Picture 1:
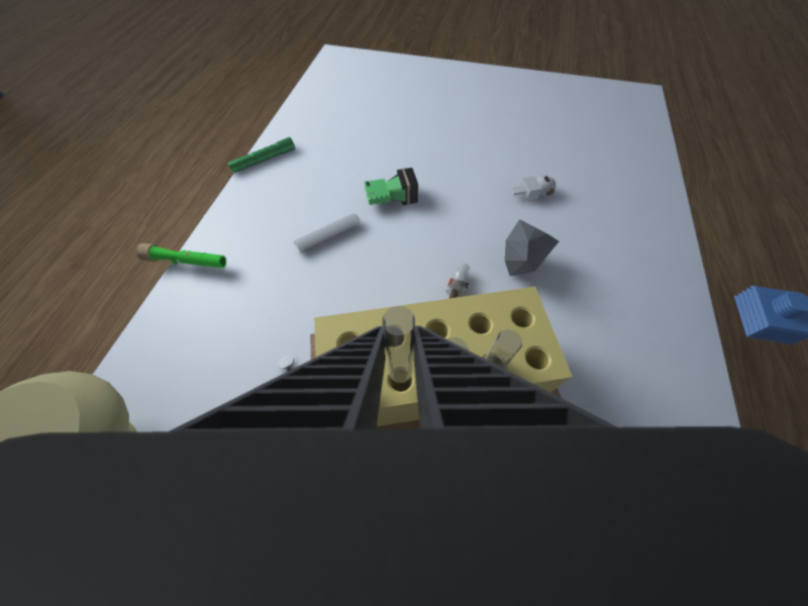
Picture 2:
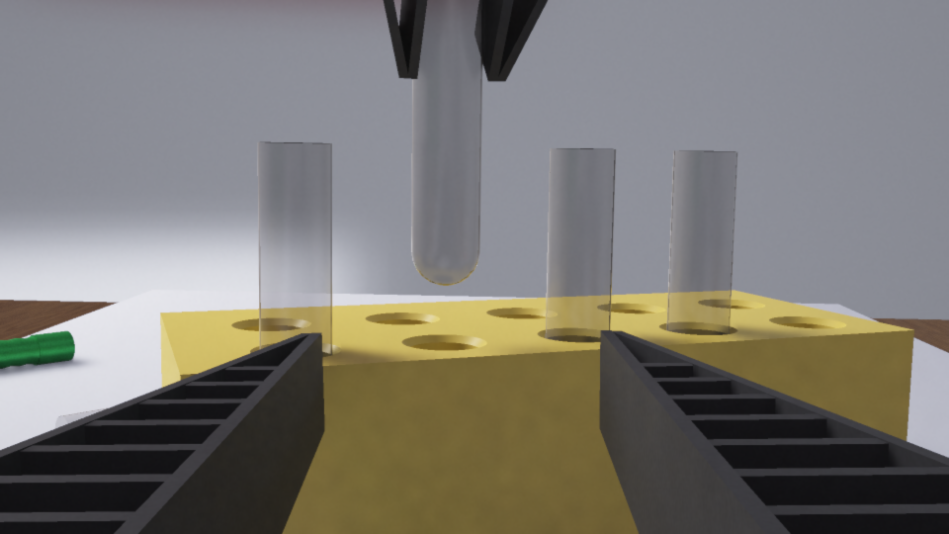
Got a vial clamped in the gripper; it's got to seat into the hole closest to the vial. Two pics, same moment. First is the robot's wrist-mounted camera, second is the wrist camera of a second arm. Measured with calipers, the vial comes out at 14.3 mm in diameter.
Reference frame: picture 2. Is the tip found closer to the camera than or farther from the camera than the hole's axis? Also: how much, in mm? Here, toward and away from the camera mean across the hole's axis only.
0.0 mm

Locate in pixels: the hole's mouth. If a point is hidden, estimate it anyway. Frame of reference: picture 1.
(400, 379)

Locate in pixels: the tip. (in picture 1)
(400, 373)

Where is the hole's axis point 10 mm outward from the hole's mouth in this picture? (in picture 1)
(400, 375)

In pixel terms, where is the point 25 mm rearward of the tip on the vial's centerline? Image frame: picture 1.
(400, 360)

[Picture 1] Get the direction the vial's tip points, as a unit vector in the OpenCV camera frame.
[0.00, 0.49, 0.87]

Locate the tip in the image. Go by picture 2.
(445, 284)

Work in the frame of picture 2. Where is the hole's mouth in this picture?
(444, 342)

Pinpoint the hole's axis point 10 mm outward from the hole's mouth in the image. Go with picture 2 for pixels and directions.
(445, 295)

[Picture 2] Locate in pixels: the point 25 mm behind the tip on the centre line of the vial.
(446, 164)

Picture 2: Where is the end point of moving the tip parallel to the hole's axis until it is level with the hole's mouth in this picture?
(444, 342)

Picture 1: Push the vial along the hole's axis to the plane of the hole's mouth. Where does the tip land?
(400, 379)
